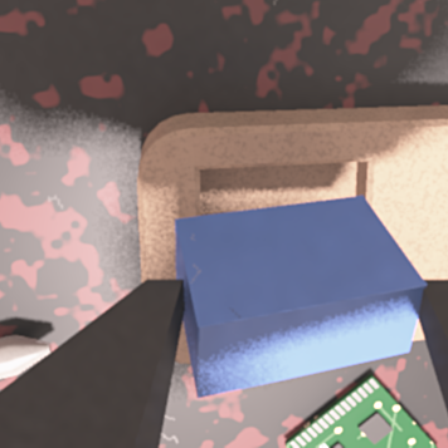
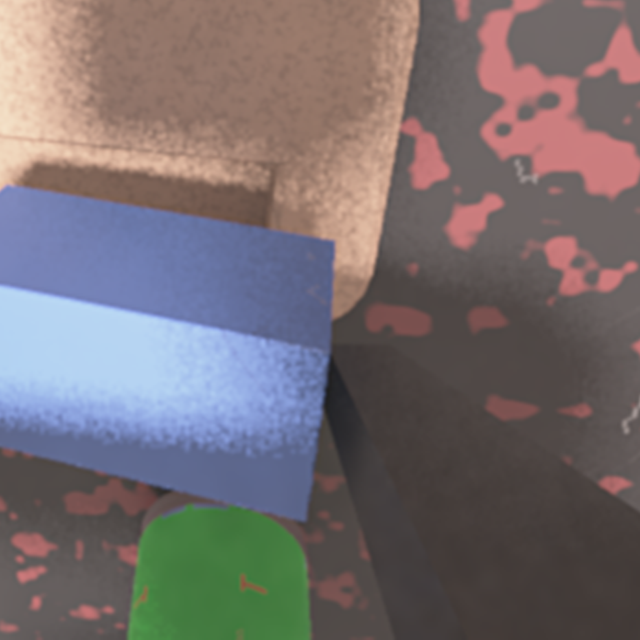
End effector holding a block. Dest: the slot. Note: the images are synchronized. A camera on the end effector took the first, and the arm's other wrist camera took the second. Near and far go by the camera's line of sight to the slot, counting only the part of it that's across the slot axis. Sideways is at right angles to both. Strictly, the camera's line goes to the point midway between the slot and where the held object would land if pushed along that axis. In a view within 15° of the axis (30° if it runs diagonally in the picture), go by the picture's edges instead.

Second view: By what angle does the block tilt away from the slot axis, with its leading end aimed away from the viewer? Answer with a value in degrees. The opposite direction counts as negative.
+14

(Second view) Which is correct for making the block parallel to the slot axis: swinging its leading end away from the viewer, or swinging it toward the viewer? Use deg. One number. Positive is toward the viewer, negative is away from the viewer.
+14

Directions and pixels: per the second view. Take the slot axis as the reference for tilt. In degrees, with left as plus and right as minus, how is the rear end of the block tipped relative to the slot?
+8°

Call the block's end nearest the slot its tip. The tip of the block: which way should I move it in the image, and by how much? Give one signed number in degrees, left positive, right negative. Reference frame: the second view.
8°

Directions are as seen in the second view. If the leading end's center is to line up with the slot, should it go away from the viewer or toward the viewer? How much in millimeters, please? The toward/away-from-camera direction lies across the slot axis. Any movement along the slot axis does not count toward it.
away, 2.0 mm

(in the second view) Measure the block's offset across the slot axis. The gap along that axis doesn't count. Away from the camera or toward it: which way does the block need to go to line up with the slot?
away
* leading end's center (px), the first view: (270, 238)
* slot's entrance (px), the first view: (286, 202)
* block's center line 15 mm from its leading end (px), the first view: (294, 294)
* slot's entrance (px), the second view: (120, 210)
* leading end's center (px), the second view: (157, 277)
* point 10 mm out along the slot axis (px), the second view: (109, 259)
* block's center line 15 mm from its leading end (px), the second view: (127, 338)
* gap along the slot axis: 14.0 mm
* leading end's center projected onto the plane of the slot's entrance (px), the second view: (167, 206)
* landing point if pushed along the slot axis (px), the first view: (260, 209)

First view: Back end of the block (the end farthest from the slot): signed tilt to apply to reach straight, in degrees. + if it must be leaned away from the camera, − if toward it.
-16°

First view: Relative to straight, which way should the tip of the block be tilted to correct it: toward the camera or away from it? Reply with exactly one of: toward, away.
away

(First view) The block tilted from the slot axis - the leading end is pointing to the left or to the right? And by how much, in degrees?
left, 1°
